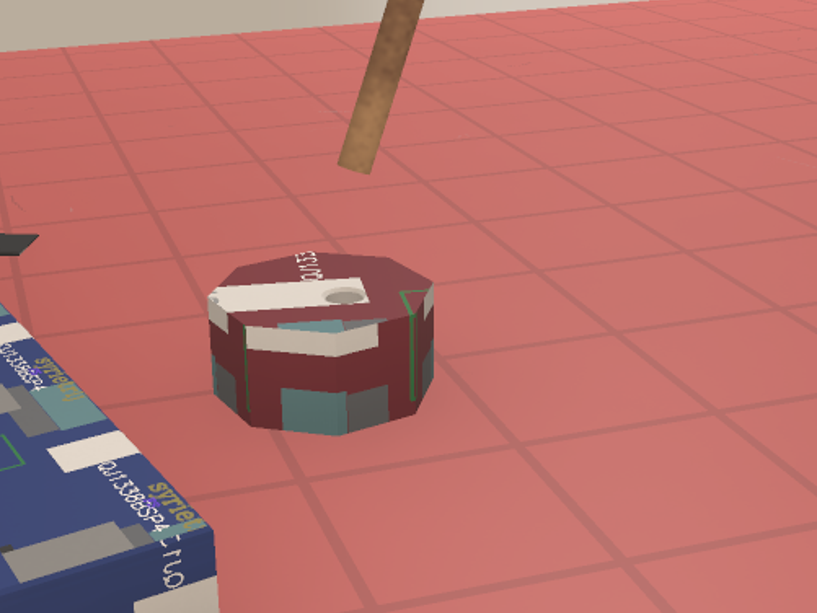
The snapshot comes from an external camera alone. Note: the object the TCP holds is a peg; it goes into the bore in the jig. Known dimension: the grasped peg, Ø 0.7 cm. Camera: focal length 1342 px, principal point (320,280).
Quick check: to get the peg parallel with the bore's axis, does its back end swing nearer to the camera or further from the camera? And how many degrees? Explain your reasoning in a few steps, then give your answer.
If it were straight, the peg would be seen about 74° from end-on
It's seen about 85° from end-on
Its back end leans 85 - 74 = 11° further from the camera, so its leading end points nearer to the camera
=> nearer, 11°
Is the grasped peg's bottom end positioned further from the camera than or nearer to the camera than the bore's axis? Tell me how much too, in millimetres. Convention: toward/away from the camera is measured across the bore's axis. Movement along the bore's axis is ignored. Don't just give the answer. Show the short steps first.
Leading end at (353,169), bore at (344,295)
Gap along the axis ≈ 26.5 mm
Pushed straight in, it lands at (356,290)
Its miss has a component of 4.1 px further from the camera
Scale that way ≈ 1.75 px/mm
Offset = 4.1 / 1.75 = 2.3 mm
=> further, 2.3 mm
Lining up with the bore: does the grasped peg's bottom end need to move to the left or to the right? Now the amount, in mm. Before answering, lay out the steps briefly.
Leading end at (353,169), bore at (344,295)
Gap along the axis ≈ 26.5 mm
Pushed straight in, it lands at (356,290)
Its miss has a component of 12.0 px to the right
Scale that way ≈ 4.78 px/mm
Offset = 12.0 / 4.78 = 2.5 mm
=> left, 2.5 mm
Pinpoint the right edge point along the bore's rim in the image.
(363,294)
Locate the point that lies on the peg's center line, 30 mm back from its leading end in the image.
(398,25)
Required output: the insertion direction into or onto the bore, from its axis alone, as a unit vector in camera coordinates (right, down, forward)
[0.03, 0.93, 0.36]
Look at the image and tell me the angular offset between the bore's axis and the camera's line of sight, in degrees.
68°
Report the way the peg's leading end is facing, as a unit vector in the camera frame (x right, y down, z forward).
[-0.29, 0.94, 0.17]
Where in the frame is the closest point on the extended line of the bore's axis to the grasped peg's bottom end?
(341,173)
